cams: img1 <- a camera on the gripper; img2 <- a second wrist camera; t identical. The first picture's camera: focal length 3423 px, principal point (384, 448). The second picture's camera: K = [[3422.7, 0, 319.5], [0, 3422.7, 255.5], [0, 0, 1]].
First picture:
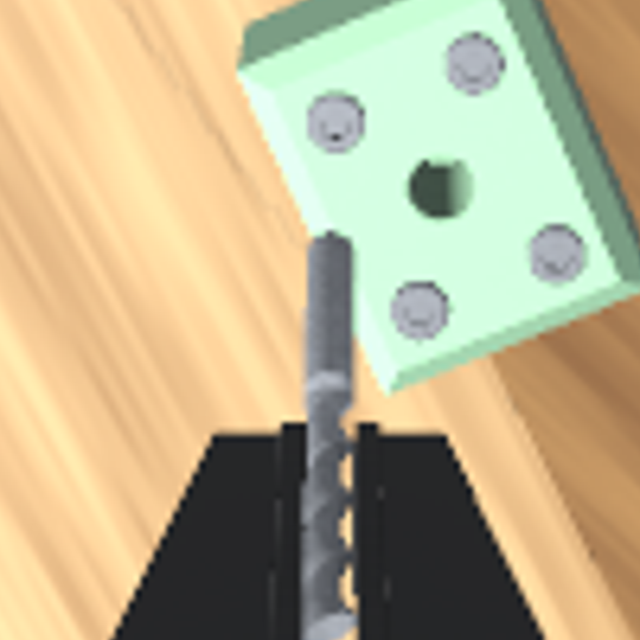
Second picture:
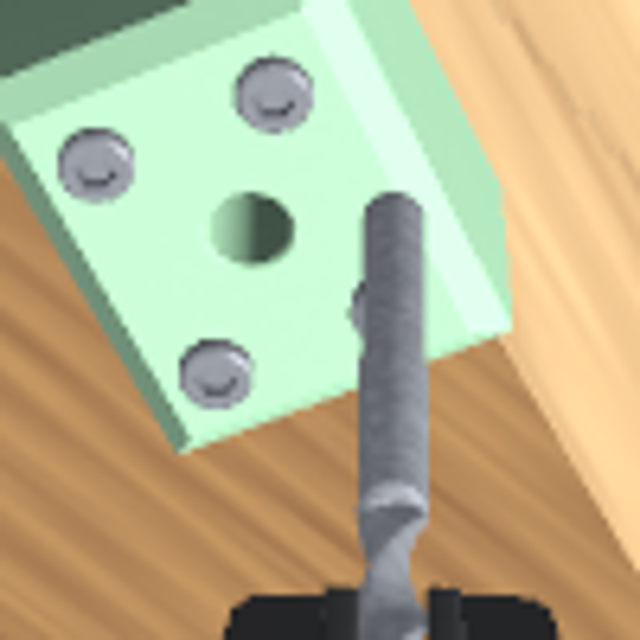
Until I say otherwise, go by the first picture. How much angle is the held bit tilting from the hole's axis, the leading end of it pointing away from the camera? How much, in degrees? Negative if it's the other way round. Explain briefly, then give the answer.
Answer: Leading end at (330, 252)
50 mm back along its center line: (329, 548)
If it were straight, that would be at (309, 510)
The difference has a component of 38.1 px away from the camera
At about 17.32 px/mm, that's 38.1 / 17.32 = 2.2 mm
Its rear end leans asin(2.2 / 50) = 3° that way, so its leading end points toward the camera
Answer: -3

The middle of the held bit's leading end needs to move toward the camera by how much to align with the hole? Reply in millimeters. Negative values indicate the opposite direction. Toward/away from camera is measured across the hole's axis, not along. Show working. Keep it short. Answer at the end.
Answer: The first picture: leading end at (330, 252), hole at (443, 188)
The second picture: leading end at (394, 215), hole at (249, 231)
Let g be the gap along the axis, d the offset away from the first picture's camera, and s the offset to the right in the first picture
s ≈ -7.5 mm
In the first picture it looks 4.1 mm out along the axis: 0.26 g + 0.96 d + 0.06 s = 4.1
In the second picture it looks -1.1 mm out along the axis: 0.53 g - 0.84 d + 0.02 s = -1.1
Solving: g = 4.0 mm, d = 3.7 mm
Answer: 3.7

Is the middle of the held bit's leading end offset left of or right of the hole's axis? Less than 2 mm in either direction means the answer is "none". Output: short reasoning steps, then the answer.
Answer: Leading end at (330, 252), hole at (443, 188)
Gap along the axis ≈ 4.1 mm
Pushed straight in, it lands at (332, 236)
Its miss has a component of 109.7 px left
Scale that way ≈ 14.57 px/mm
Offset = 109.7 / 14.57 = 7.5 mm
Answer: Left

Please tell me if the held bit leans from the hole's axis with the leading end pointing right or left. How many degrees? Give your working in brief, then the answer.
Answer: Leading end at (330, 252)
50 mm back along its center line: (329, 548)
If it were straight, that would be at (309, 510)
The difference has a component of 20.4 px right
At about 18.51 px/mm, that's 20.4 / 18.51 = 1.1 mm
Its rear end leans asin(1.1 / 50) = 1° that way, so its leading end points left
Answer: Left, 1°
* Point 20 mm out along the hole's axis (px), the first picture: (445, 270)
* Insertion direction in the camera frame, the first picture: [0.01, -0.33, 0.94]
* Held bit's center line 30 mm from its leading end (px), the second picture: (392, 553)
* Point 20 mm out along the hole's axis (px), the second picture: (241, 454)
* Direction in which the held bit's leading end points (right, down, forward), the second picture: [0.02, -0.50, 0.86]
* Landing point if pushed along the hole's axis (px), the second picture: (392, 174)
